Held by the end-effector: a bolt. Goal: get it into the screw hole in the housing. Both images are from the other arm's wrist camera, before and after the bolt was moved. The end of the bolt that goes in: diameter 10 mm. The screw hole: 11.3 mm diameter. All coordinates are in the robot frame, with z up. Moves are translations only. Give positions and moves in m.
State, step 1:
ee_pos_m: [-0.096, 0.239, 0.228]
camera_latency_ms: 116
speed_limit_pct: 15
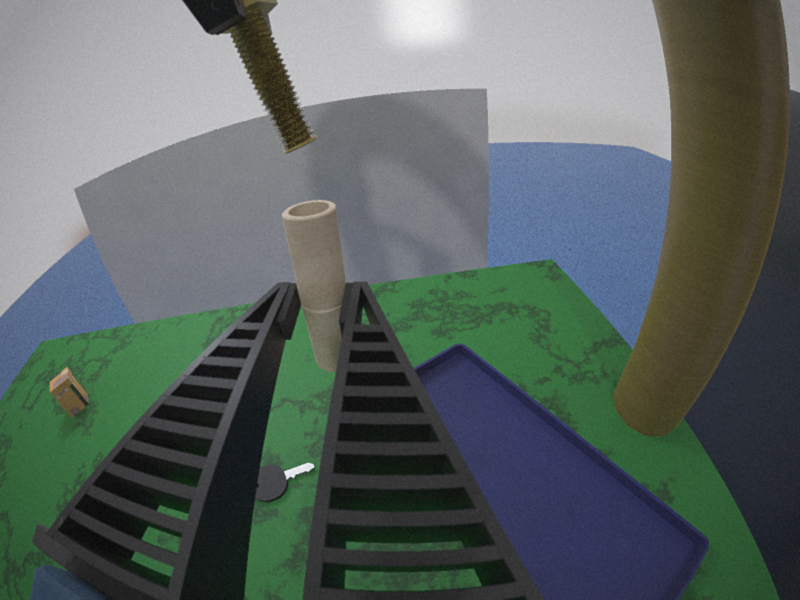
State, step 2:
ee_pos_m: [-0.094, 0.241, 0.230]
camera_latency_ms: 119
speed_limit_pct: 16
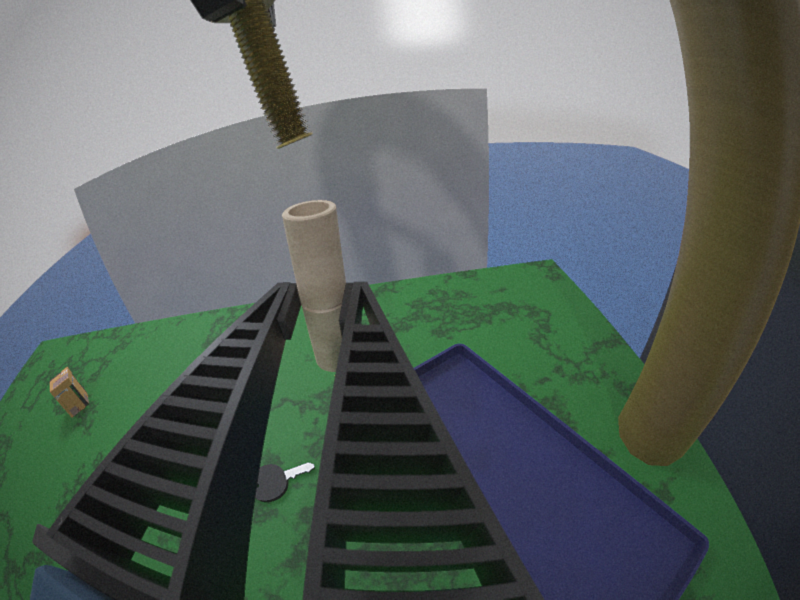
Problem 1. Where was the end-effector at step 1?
[-0.096, 0.239, 0.228]
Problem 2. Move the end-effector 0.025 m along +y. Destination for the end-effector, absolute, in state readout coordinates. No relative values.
[-0.094, 0.266, 0.230]
